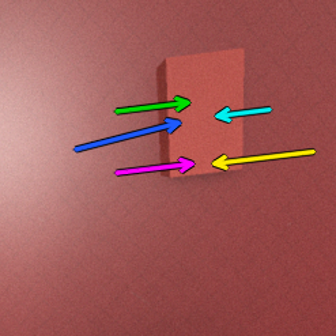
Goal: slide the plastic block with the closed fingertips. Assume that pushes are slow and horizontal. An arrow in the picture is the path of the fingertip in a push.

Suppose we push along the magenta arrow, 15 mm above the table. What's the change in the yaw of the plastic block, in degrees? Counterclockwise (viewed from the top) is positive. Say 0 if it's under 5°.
30
